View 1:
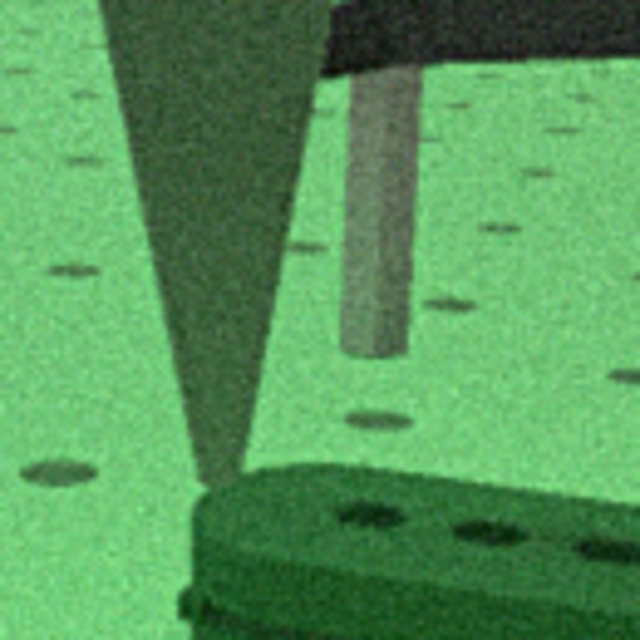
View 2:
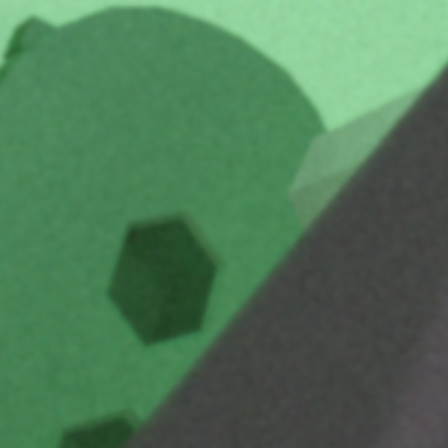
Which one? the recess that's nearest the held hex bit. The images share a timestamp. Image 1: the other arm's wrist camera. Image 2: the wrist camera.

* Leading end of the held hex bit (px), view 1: [373, 351]
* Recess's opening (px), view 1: [372, 513]
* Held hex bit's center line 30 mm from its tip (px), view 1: [385, 85]
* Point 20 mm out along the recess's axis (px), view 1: [380, 350]
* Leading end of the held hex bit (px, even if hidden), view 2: [337, 200]
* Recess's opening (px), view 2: [167, 279]
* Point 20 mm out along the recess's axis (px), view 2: [326, 208]
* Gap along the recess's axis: 20 mm
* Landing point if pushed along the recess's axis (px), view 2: [182, 269]
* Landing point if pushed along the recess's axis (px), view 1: [366, 509]
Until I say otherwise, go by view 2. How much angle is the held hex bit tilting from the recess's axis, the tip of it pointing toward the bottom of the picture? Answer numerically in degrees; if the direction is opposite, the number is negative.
0
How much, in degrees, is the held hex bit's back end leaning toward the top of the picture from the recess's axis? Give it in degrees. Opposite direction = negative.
0
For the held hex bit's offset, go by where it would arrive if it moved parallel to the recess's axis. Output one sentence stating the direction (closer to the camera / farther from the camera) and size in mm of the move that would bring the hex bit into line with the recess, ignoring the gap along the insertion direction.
Move it 1 mm closer to the camera.
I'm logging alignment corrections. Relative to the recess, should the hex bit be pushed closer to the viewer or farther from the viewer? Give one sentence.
It should be pushed closer to the viewer.
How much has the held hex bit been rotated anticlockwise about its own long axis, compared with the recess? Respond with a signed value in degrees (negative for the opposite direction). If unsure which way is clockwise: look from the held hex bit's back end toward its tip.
-13
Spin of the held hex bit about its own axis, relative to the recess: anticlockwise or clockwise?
Clockwise
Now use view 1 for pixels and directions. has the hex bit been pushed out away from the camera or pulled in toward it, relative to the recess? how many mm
pushed out away from the camera, 1 mm
